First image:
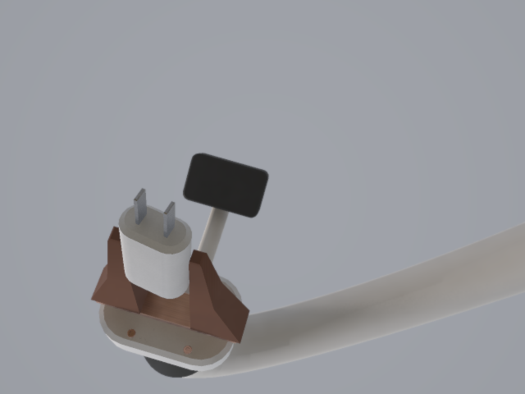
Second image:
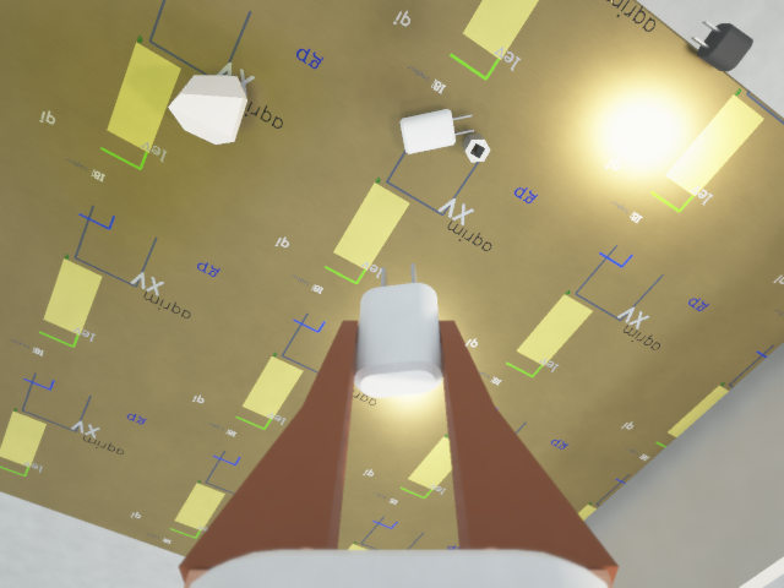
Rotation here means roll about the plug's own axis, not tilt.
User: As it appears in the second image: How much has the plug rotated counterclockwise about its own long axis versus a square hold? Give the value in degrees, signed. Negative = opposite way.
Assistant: 10
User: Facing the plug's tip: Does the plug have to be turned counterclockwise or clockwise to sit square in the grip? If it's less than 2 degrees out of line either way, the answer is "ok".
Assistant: Counterclockwise
